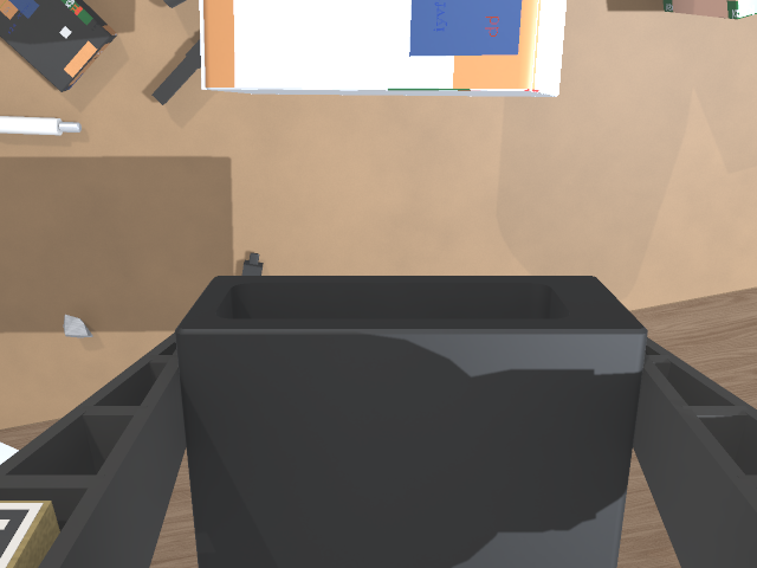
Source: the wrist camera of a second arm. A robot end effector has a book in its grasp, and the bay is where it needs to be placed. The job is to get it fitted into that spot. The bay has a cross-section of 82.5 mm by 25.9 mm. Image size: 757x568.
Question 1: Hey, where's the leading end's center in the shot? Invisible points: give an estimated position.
(372, 92)
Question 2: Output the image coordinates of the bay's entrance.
(391, 299)
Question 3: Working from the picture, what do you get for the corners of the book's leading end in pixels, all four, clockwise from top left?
(198, 89), (535, 90), (561, 97), (257, 94)
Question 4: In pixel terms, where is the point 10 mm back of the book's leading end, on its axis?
(373, 46)
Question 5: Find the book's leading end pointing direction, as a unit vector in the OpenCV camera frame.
[-0.03, 0.97, 0.22]
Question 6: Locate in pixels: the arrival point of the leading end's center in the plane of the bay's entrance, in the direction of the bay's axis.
(373, 295)
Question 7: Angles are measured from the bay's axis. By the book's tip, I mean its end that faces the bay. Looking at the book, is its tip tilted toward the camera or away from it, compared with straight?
toward
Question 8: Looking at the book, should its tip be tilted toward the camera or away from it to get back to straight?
away
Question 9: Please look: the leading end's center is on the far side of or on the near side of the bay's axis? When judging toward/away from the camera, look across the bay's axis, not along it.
Far side
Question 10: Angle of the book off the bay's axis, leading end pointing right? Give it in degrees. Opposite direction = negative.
-2
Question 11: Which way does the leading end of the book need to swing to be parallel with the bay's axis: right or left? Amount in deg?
2° right
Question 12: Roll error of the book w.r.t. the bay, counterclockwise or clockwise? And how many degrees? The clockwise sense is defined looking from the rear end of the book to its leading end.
26° clockwise
